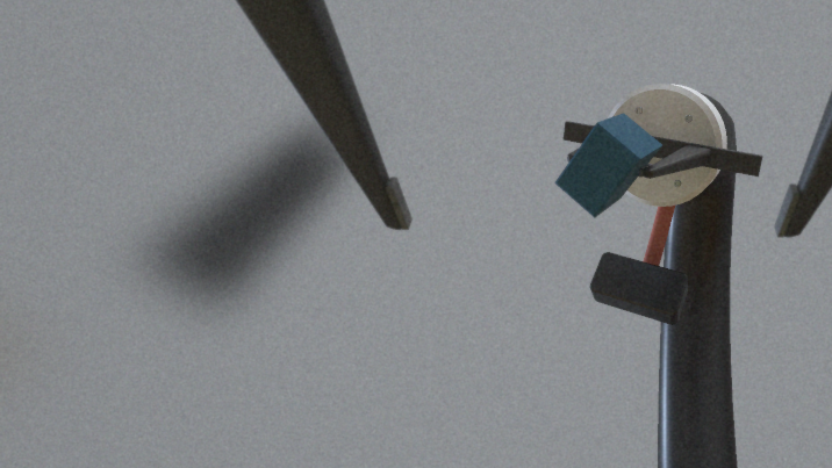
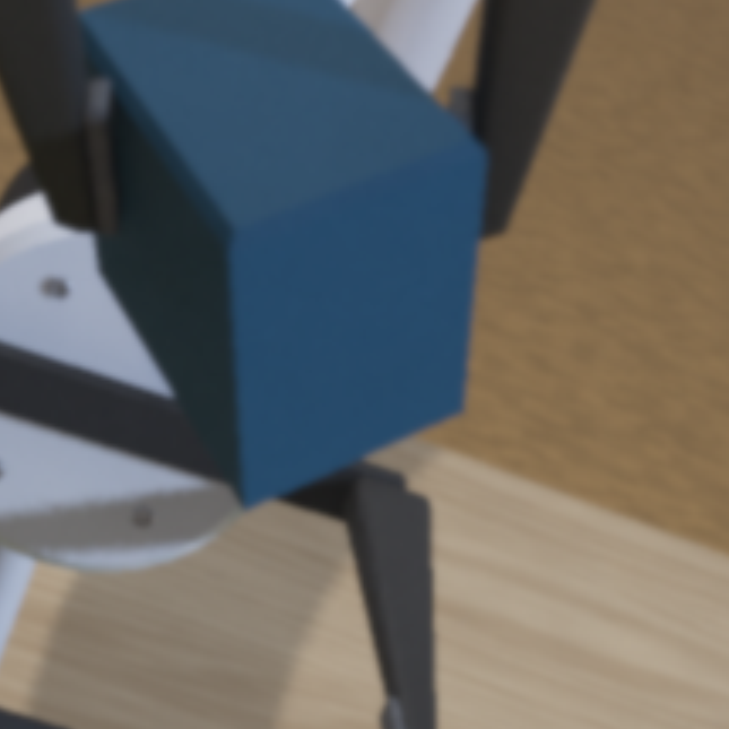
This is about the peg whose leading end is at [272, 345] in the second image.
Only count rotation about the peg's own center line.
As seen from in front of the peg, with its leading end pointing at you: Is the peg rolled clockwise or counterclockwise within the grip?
clockwise
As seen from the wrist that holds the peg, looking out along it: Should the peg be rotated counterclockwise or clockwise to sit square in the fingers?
clockwise
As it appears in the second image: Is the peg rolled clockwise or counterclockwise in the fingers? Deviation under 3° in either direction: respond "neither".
counterclockwise
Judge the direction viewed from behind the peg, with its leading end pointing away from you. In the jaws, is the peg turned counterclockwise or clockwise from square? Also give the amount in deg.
counterclockwise, 29.5°
